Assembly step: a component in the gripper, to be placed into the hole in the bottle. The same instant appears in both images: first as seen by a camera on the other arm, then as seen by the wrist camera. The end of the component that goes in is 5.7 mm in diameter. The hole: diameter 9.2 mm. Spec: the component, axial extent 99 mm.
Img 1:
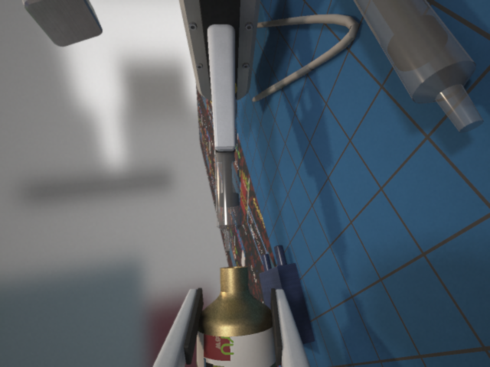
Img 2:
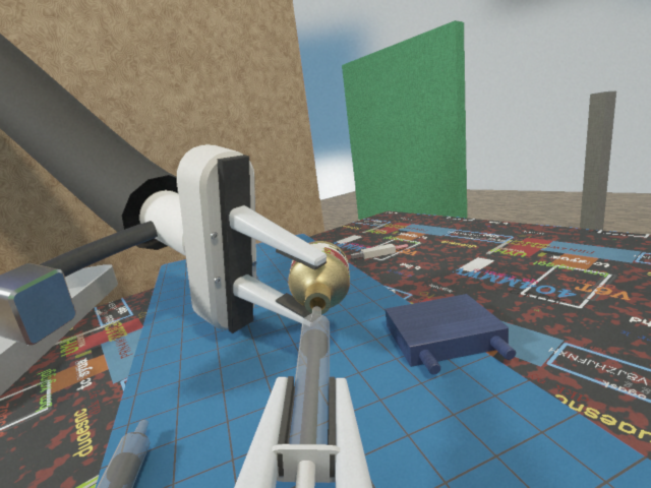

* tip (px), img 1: (229, 250)
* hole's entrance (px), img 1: (233, 267)
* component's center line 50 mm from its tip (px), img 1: (226, 161)
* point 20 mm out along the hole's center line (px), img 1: (232, 228)
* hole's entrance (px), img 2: (317, 304)
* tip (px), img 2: (316, 310)
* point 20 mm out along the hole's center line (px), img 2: (316, 326)
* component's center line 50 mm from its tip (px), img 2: (312, 381)
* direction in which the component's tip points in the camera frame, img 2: [0.02, -0.39, 0.92]
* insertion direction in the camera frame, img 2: [0.02, -0.39, 0.92]
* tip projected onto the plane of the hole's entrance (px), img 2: (317, 301)
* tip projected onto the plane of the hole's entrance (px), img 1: (230, 267)
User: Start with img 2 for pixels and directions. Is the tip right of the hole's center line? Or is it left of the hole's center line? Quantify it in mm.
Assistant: 0 mm
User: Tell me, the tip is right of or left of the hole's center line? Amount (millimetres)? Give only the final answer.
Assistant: 0 mm
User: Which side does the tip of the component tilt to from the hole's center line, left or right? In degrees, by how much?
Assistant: 0 degrees
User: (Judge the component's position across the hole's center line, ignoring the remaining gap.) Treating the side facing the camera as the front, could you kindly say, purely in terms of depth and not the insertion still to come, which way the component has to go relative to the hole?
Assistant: Toward the back
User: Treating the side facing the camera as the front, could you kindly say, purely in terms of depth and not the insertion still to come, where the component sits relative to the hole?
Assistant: In front of it
